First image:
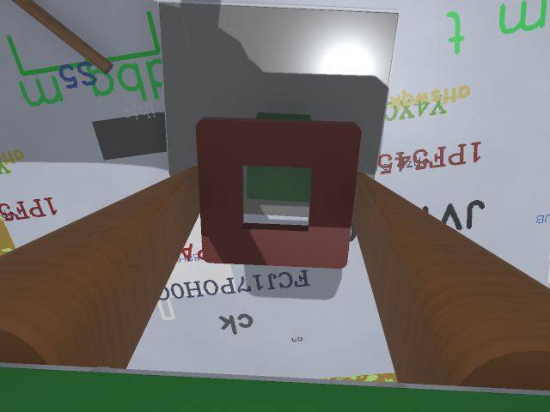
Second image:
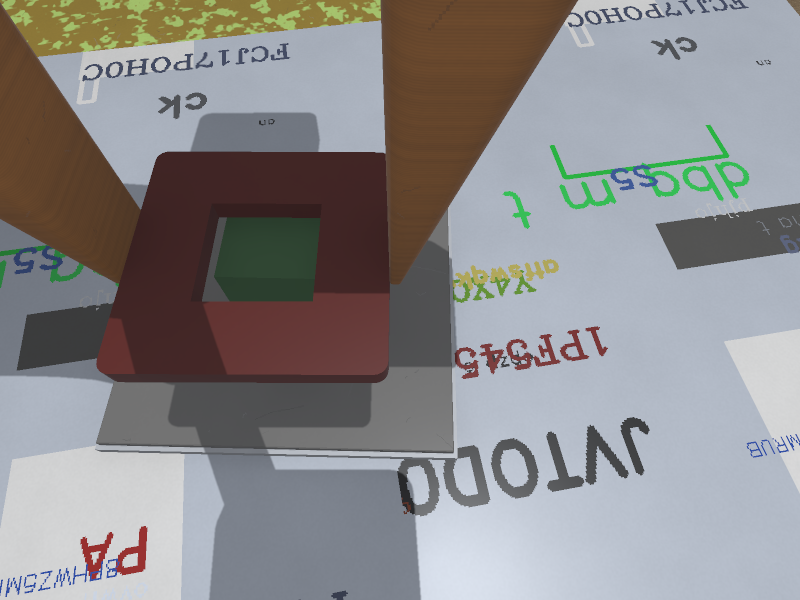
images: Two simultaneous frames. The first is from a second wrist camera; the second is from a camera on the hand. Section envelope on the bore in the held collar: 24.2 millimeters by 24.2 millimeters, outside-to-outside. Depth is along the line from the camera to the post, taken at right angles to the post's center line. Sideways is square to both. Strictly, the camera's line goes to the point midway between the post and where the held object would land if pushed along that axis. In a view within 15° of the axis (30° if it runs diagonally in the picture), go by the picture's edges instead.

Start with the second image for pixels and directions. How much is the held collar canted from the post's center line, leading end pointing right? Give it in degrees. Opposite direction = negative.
0
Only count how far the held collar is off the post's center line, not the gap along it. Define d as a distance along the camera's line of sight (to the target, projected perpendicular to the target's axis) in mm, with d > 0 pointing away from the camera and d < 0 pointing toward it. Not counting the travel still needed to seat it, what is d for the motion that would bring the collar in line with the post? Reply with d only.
7.5
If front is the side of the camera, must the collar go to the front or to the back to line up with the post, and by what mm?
To the back, 7.5 mm.
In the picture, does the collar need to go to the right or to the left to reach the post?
It needs to go to the right.
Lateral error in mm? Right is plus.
-4.3 mm
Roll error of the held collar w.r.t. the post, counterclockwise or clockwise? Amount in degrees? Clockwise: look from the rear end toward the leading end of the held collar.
Counterclockwise, 1°
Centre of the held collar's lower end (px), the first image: (276, 194)
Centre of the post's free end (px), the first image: (279, 170)
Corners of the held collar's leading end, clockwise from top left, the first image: (198, 116), (359, 121), (345, 262), (205, 256)
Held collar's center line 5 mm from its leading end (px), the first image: (276, 199)
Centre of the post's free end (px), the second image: (274, 233)
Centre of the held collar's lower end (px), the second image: (265, 262)
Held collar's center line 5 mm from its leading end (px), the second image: (259, 250)
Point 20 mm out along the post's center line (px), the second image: (252, 173)
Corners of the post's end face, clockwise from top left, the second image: (232, 192), (330, 194), (320, 279), (213, 276)
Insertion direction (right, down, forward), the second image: [0.00, 0.46, 0.89]
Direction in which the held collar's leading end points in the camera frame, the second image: [0.00, 0.46, 0.89]
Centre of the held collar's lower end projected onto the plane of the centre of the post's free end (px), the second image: (266, 265)
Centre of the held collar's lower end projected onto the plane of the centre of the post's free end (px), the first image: (276, 192)
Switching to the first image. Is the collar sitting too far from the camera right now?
Yes
